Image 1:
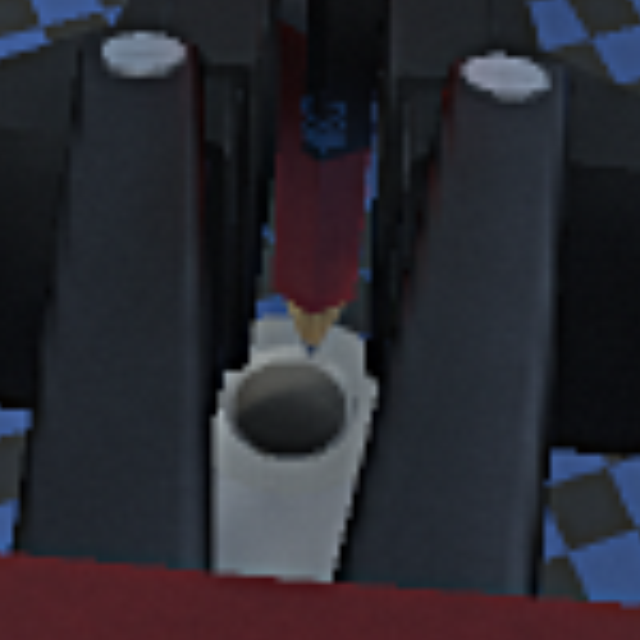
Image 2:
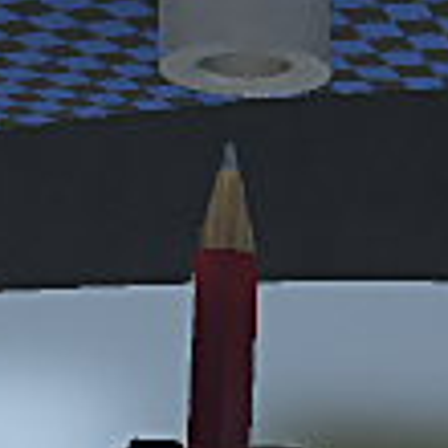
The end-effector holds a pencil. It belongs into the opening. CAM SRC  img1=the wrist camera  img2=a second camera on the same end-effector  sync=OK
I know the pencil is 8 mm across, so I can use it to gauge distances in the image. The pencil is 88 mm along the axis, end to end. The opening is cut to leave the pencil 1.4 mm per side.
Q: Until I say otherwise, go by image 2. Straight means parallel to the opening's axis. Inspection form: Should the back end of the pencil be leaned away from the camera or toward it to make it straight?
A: The back end should be leaned 6° away from the camera.
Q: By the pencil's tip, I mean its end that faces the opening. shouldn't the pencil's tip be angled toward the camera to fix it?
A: yes
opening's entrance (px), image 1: [290, 402]
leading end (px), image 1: [310, 350]
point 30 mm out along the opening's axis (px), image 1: [298, 208]
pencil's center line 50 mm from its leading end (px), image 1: [332, 17]
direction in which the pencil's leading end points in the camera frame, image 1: [0.12, 0.50, 0.86]
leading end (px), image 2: [229, 144]
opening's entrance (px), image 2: [244, 71]
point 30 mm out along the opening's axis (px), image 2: [240, 319]
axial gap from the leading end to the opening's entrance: 9.3 mm
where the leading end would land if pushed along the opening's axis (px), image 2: [230, 70]
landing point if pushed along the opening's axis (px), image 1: [307, 404]
